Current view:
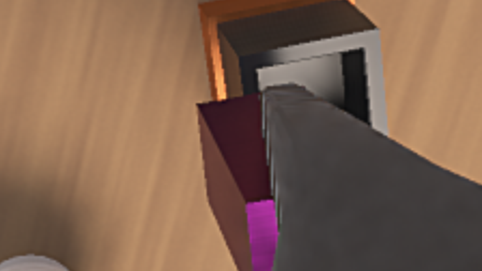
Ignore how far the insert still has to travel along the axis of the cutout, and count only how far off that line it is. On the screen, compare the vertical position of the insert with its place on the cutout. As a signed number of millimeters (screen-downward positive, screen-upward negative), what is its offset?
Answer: +2.0 mm

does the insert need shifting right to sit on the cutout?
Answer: yes
